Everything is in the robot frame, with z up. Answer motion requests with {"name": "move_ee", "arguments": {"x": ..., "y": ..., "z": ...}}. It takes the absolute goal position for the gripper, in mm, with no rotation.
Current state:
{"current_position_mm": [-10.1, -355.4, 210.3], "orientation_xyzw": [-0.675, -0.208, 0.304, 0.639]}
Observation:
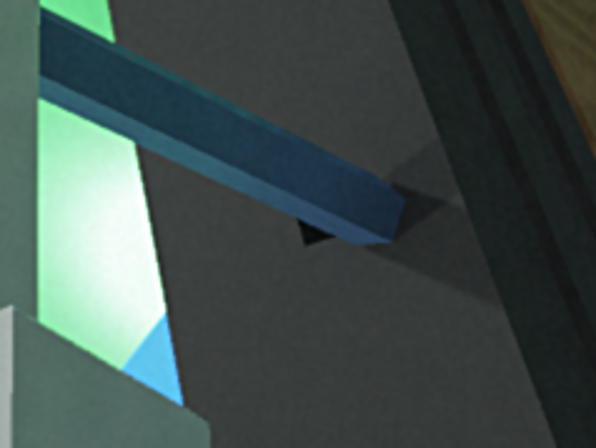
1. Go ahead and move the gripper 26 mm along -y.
{"name": "move_ee", "arguments": {"x": -10.1, "y": -381.4, "z": 210.3}}

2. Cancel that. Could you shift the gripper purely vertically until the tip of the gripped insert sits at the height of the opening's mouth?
{"name": "move_ee", "arguments": {"x": -10.1, "y": -355.4, "z": 209.7}}
